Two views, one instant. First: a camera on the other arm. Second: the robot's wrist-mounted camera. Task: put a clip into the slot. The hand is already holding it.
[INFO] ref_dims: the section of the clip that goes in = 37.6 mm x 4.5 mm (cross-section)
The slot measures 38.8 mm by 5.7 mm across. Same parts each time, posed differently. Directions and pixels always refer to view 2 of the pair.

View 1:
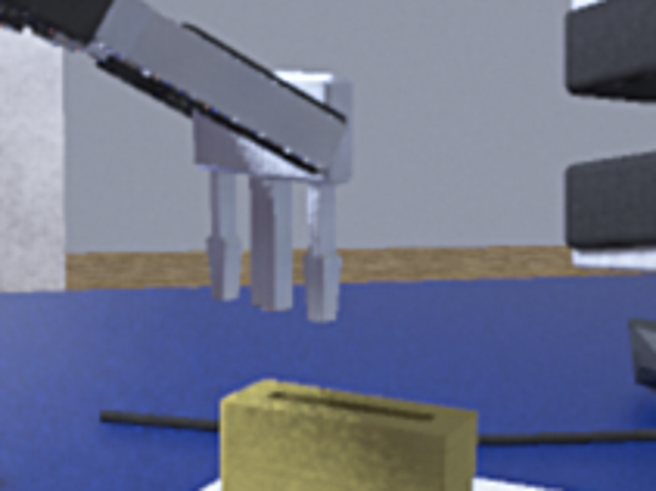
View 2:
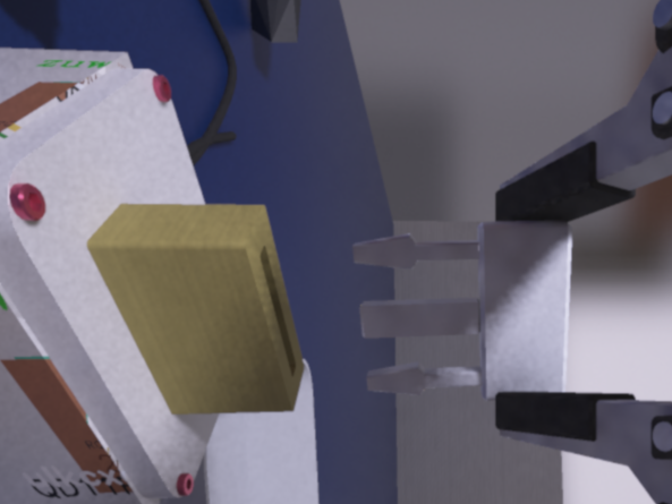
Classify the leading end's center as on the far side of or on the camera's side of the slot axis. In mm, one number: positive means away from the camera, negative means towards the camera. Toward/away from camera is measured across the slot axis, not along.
-19
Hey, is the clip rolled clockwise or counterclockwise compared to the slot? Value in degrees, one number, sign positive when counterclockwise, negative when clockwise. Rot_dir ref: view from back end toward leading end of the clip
-21
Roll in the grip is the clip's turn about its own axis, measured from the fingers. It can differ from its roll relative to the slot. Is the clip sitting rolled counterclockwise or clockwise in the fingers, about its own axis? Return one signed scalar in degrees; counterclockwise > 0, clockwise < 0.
22

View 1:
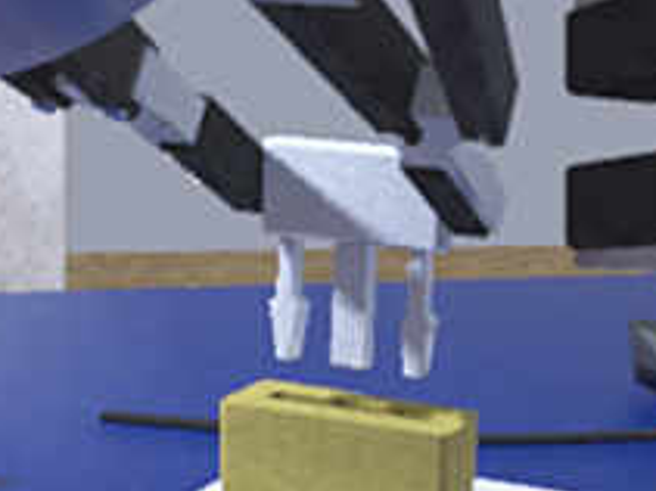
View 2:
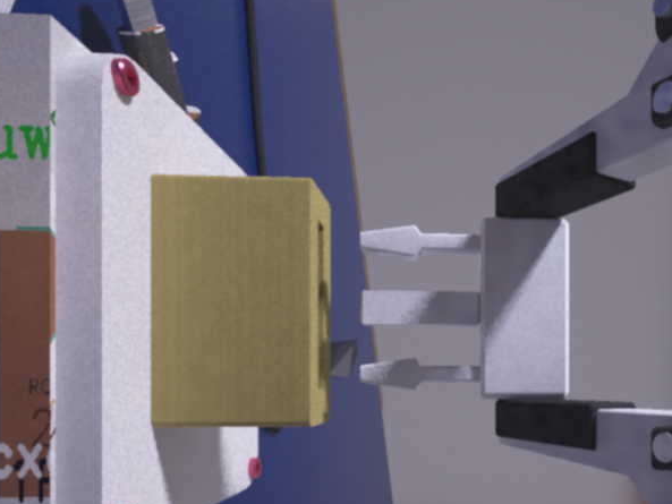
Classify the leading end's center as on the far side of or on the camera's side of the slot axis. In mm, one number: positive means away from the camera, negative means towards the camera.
0
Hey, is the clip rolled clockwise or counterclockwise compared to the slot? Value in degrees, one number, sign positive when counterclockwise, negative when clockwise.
0
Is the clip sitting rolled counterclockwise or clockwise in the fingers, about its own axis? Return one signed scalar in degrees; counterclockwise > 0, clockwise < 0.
0

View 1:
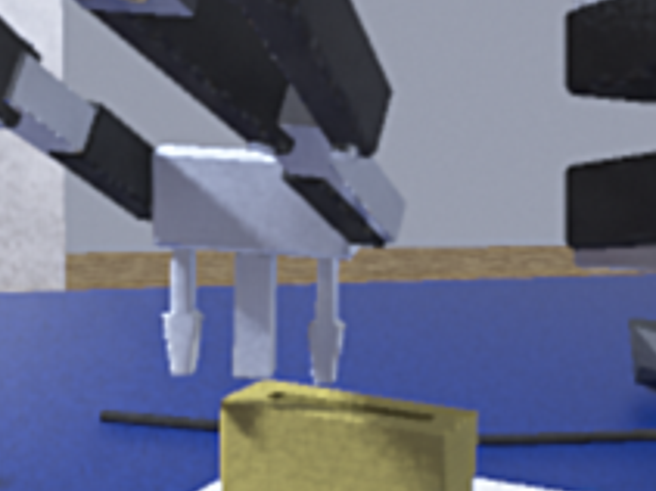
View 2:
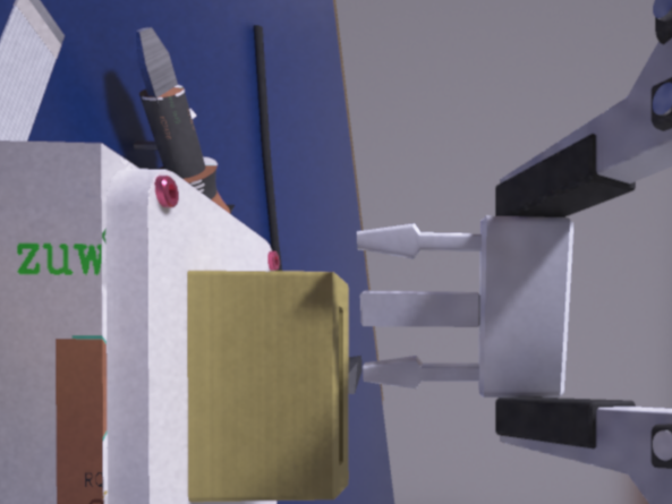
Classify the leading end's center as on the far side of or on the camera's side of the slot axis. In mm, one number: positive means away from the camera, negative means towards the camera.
-9
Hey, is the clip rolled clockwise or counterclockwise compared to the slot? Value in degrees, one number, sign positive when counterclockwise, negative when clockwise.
15
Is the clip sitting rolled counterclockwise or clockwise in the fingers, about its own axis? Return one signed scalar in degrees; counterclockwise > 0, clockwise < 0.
16

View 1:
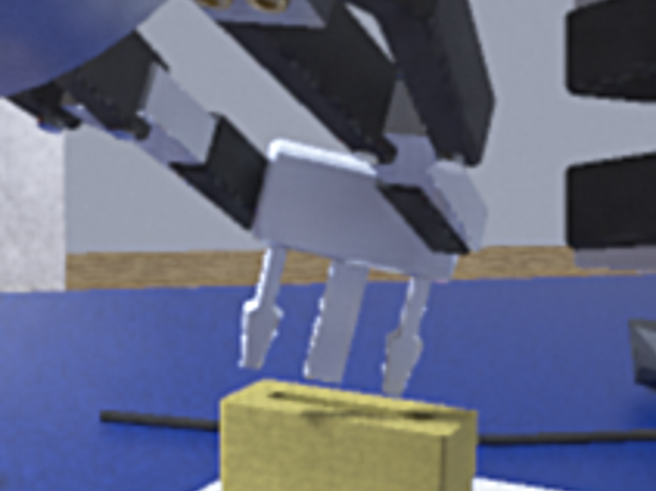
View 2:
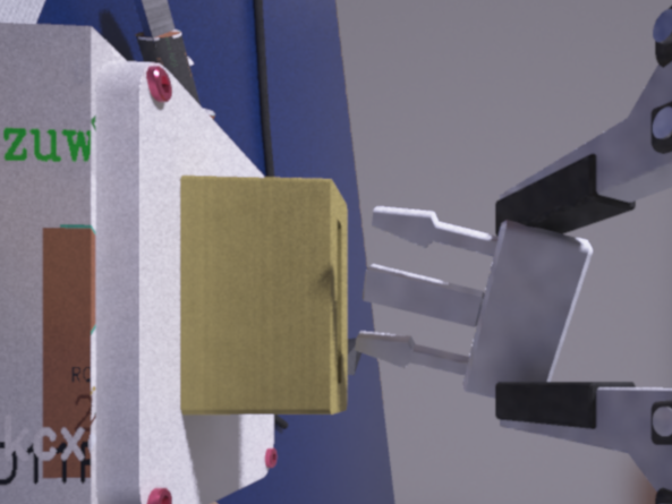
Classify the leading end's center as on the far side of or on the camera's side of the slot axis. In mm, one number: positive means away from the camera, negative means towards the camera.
-5
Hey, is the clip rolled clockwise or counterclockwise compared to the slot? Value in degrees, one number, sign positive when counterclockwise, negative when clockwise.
28
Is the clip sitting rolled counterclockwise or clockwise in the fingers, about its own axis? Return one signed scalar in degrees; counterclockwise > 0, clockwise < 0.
28

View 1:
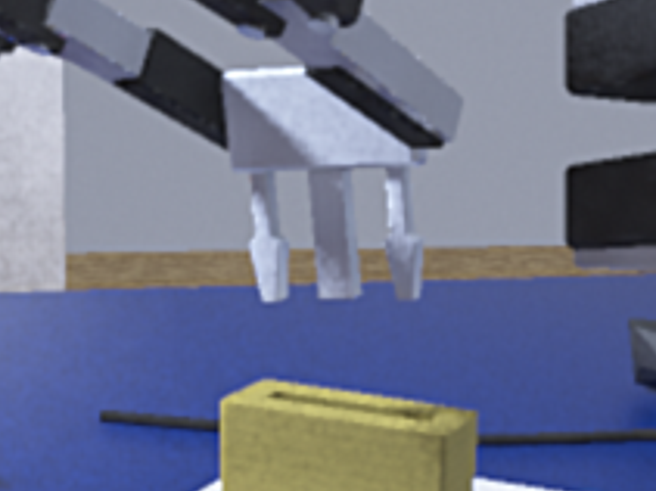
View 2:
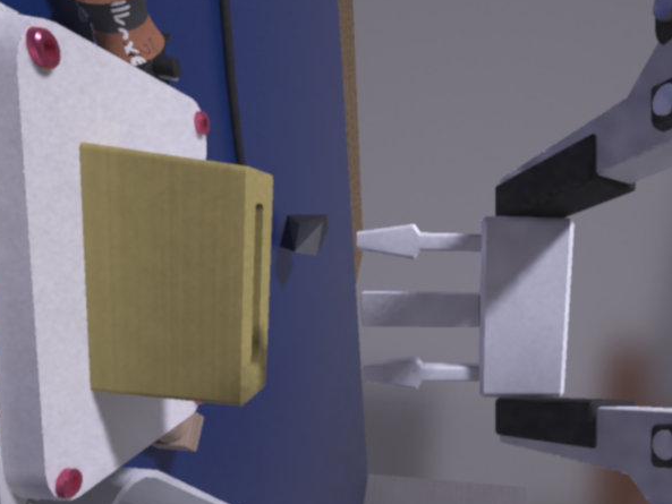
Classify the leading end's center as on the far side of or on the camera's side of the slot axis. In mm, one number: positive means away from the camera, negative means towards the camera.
-7
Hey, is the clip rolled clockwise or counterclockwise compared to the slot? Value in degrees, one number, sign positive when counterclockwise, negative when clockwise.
2
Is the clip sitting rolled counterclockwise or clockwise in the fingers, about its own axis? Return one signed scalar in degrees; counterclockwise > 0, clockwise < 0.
17

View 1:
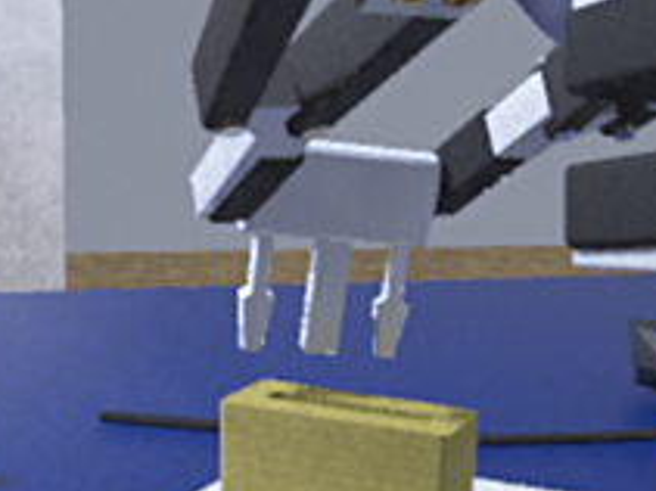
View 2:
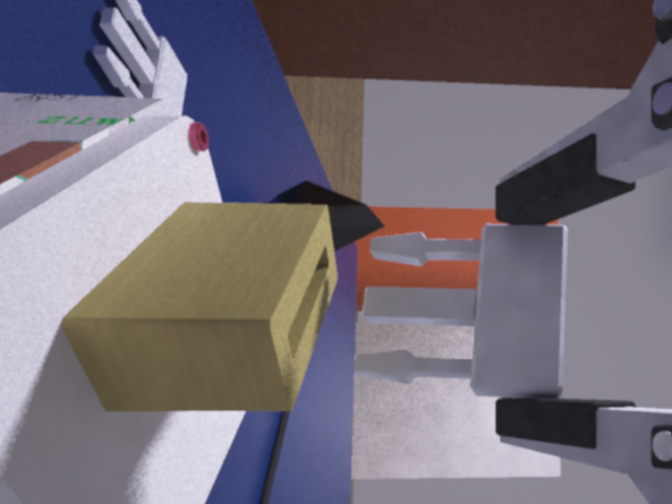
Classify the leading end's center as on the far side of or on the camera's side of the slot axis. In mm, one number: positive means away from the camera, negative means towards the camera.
16
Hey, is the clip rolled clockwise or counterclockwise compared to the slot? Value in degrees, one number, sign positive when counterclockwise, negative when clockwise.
37
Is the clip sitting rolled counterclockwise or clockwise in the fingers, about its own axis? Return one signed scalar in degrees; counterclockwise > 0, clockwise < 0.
-15
